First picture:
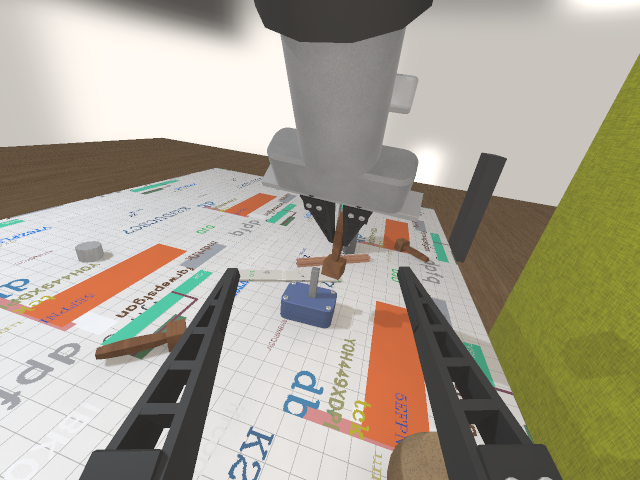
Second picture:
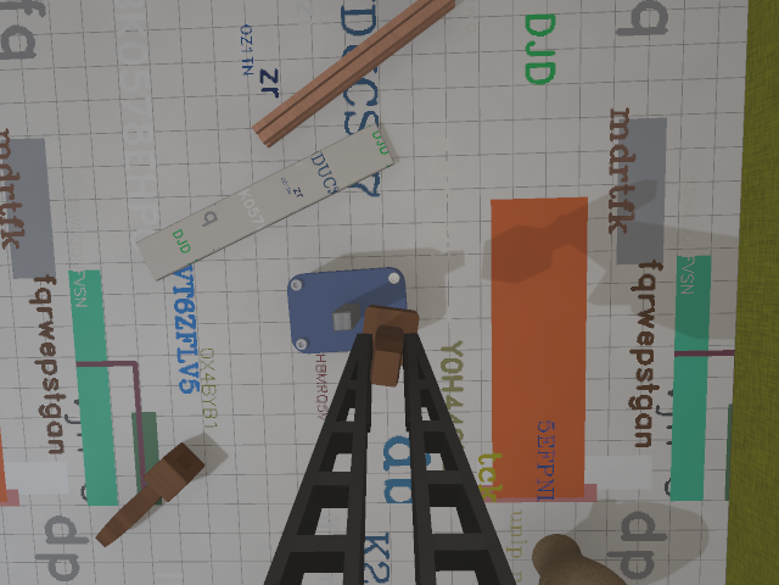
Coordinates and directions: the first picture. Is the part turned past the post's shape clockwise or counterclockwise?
clockwise

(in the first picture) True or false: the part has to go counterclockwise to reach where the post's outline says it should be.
True.

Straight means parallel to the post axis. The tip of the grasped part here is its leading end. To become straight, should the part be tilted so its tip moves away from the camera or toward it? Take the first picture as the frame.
It should be tilted so its tip moves away from the camera.

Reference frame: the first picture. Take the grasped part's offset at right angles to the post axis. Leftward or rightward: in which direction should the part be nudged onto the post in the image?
Leftward

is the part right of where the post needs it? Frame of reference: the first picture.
yes

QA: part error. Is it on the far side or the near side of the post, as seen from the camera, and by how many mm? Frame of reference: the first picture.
Near side, 7 mm

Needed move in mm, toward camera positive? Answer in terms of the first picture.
-7 mm

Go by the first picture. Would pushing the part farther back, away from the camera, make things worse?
No

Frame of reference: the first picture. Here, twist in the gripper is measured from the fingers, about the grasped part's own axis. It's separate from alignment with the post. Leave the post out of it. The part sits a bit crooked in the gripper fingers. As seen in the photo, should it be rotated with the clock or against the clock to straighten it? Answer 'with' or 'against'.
against

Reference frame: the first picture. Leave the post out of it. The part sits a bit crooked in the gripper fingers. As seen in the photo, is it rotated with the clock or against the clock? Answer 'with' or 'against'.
with

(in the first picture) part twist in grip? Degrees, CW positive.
+8°
